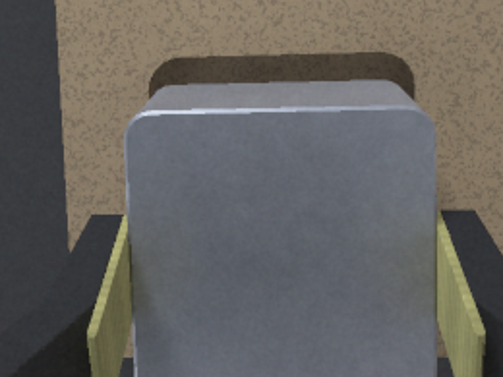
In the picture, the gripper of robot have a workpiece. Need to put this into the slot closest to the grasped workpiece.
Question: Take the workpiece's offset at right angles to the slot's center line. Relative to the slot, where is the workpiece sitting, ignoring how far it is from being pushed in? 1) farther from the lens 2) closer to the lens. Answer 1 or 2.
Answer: 1
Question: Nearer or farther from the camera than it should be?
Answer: farther
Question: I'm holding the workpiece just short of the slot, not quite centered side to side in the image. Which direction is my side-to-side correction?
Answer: Rightward.
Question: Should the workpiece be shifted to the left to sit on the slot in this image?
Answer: No
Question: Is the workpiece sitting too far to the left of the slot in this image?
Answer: Yes
